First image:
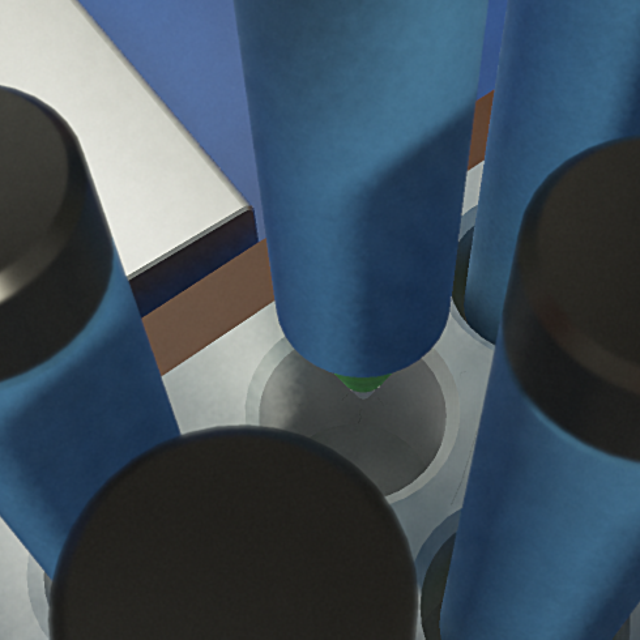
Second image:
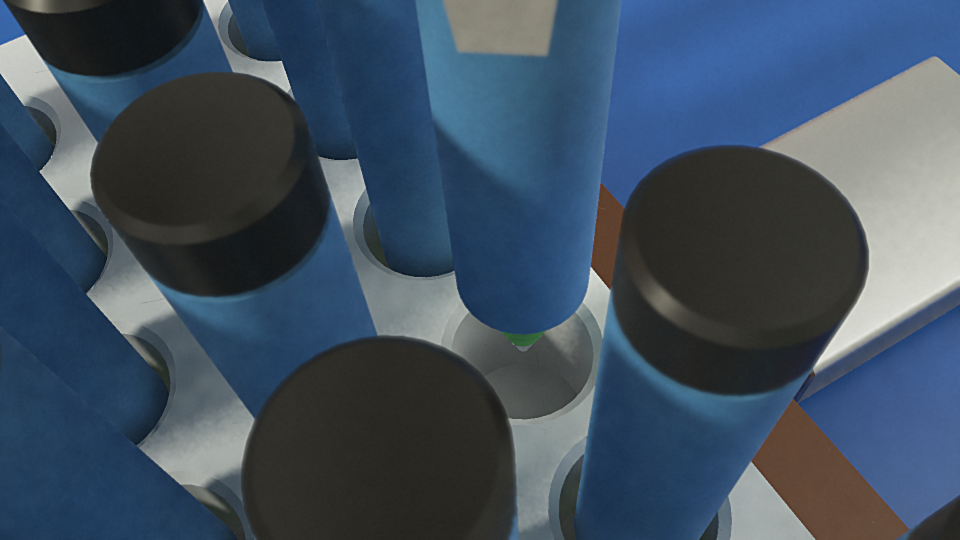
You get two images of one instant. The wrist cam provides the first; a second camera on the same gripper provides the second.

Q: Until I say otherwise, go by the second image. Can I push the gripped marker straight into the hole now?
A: Yes. It's lined up and straight, so push it straight in.

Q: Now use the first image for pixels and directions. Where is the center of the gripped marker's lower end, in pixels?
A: (363, 392)

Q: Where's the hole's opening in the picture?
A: (352, 407)

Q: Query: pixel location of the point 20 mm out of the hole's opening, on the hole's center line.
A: (350, 329)

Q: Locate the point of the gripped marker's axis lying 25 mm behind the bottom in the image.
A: (362, 285)

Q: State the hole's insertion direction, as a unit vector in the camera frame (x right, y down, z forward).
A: [0.05, 0.52, 0.85]

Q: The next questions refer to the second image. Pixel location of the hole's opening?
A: (521, 347)

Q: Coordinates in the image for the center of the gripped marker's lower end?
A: (523, 346)

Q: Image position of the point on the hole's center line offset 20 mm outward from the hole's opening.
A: (520, 286)

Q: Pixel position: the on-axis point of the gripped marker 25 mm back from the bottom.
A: (522, 264)

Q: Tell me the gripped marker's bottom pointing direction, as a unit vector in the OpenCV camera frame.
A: [0.05, 0.52, 0.85]

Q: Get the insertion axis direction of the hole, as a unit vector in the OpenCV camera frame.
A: [0.05, 0.52, 0.85]

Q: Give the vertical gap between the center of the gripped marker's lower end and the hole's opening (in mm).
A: 3.5 mm

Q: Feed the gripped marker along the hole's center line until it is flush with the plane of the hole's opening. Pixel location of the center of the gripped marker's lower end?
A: (523, 355)

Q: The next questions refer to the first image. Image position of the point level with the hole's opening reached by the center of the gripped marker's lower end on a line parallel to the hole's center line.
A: (363, 404)
